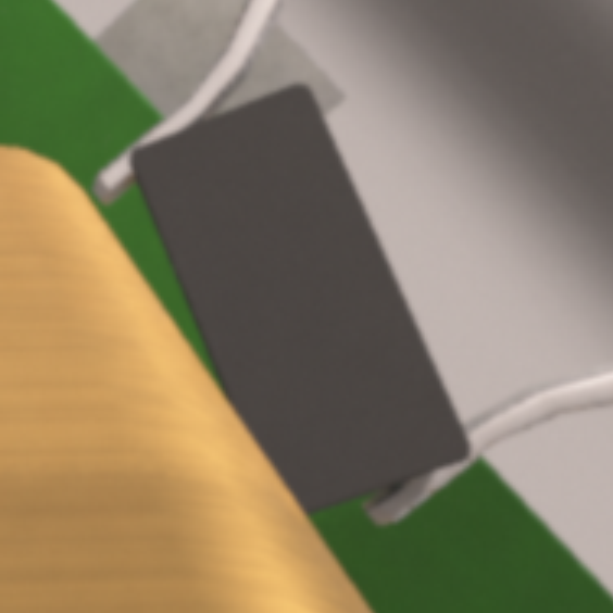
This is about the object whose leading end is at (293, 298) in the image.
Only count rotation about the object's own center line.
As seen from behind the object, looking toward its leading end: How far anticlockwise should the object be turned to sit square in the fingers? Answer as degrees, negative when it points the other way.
-18
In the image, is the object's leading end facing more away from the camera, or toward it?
toward
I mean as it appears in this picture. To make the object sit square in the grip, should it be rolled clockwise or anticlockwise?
anticlockwise
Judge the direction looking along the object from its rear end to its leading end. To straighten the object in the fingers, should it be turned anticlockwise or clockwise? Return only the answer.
clockwise
